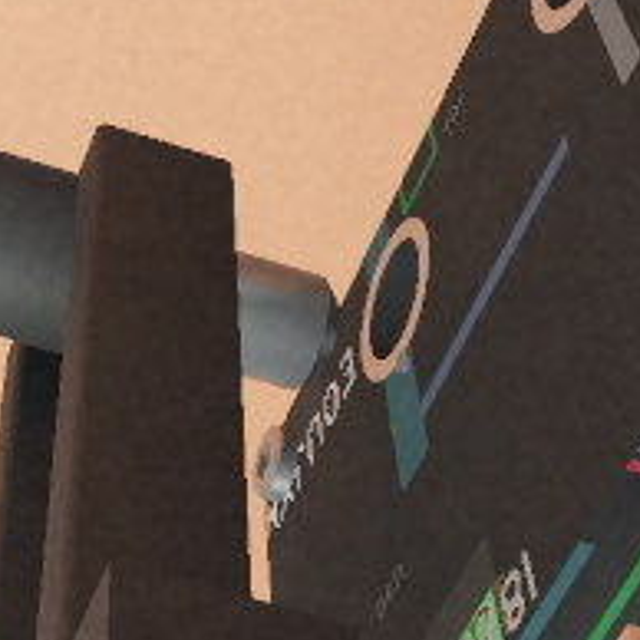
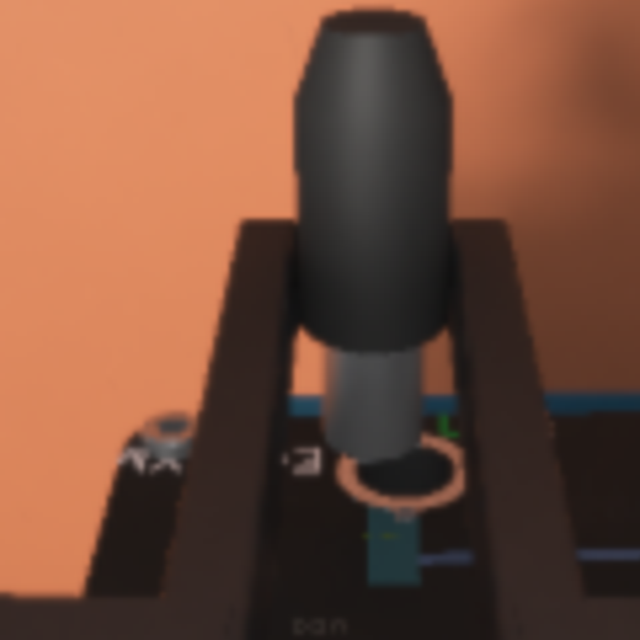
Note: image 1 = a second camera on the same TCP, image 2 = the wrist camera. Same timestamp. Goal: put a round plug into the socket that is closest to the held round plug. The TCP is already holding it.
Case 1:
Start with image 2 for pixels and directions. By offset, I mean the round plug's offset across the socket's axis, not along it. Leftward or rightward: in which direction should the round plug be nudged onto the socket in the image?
Rightward

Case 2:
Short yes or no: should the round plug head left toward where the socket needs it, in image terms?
No

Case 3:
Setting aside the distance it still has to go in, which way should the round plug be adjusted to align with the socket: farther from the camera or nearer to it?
Farther
